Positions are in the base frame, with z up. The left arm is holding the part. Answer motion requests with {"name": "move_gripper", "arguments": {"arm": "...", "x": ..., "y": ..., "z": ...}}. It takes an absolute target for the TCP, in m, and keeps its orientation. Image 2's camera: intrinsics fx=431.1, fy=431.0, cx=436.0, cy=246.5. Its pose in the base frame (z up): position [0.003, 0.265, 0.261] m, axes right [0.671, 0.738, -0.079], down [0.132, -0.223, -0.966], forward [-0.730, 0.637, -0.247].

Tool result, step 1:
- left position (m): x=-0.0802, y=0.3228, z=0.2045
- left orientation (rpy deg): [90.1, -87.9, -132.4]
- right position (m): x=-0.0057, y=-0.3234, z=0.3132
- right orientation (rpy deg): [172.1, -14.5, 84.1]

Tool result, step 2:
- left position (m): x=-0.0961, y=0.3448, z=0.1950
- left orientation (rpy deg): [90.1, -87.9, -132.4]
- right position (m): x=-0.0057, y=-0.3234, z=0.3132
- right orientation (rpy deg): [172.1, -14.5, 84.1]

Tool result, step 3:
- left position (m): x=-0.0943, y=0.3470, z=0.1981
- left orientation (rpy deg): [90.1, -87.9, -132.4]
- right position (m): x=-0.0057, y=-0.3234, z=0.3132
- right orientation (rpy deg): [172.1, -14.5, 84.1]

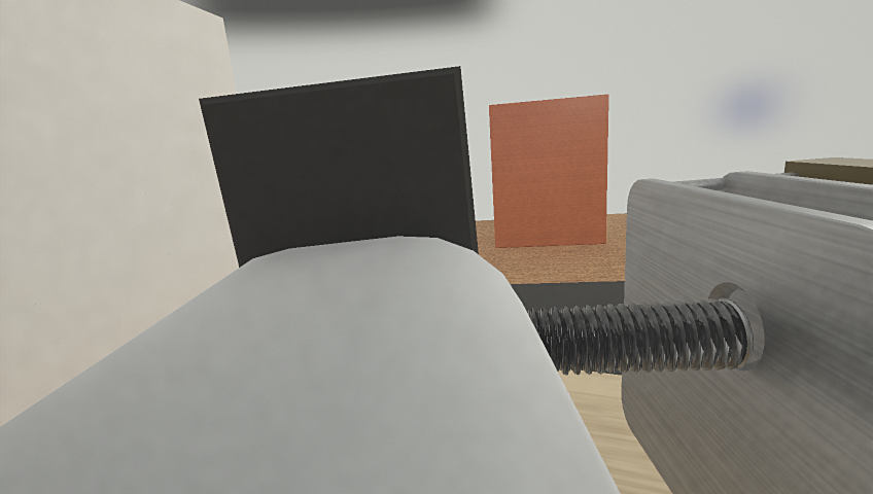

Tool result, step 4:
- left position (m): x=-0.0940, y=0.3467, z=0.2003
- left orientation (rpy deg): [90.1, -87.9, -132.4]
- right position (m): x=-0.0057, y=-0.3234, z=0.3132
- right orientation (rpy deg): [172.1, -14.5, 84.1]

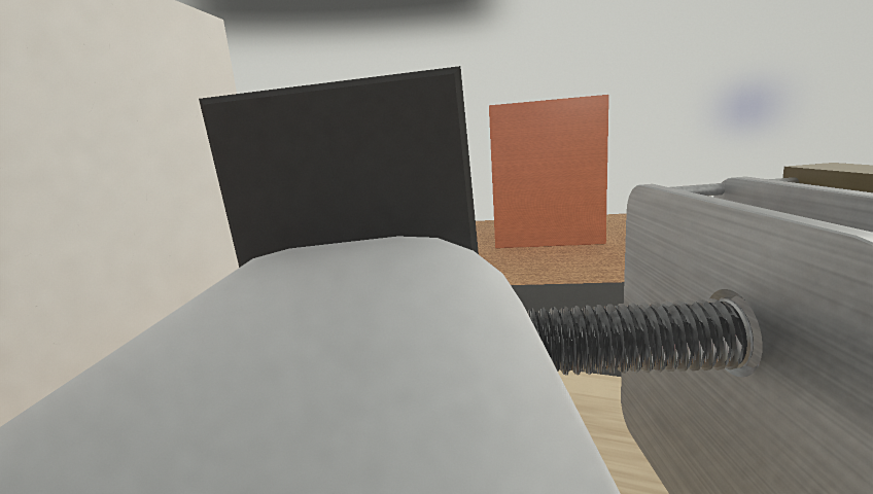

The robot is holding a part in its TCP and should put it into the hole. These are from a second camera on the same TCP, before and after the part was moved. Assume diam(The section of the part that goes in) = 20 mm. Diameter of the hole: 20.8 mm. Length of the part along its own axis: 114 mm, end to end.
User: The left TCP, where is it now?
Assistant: x=-0.0940, y=0.3467, z=0.2003
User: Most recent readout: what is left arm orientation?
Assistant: [90.1, -87.9, -132.4]
